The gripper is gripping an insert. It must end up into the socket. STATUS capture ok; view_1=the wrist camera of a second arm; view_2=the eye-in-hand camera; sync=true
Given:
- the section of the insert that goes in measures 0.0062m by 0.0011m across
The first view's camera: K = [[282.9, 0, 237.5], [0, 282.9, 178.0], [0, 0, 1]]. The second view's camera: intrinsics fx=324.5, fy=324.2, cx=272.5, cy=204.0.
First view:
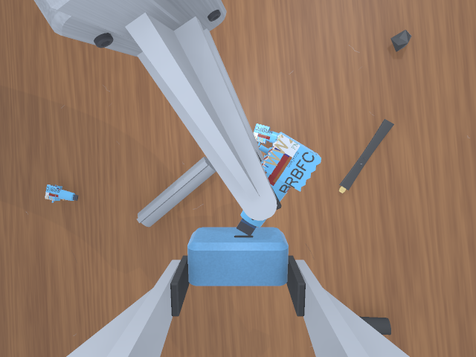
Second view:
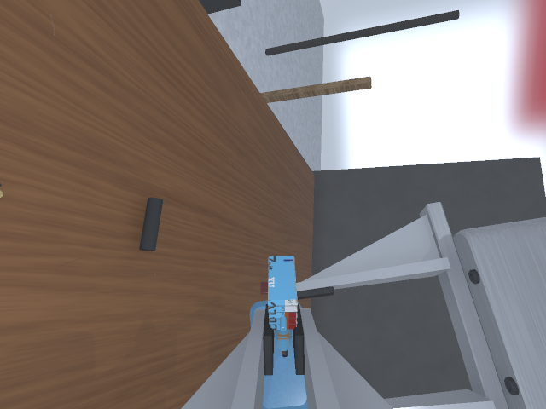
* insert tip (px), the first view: (243, 231)
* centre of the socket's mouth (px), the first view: (243, 236)
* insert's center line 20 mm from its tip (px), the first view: (271, 189)
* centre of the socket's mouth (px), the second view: (283, 345)
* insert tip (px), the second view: (283, 346)
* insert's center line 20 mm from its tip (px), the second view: (282, 314)
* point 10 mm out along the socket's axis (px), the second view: (281, 347)
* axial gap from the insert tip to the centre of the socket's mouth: 2.0 mm
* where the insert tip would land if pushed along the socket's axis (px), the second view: (284, 346)
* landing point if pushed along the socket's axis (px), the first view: (243, 236)

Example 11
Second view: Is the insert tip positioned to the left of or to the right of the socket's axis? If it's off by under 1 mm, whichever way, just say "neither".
neither

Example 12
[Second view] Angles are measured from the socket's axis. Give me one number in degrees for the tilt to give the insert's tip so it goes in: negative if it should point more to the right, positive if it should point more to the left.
-4.4°

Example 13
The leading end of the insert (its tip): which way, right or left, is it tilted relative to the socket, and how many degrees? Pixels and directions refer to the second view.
Left, 4.4°

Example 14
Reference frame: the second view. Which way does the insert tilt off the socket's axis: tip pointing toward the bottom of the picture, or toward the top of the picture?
down

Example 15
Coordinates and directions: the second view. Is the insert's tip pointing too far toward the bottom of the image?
Yes
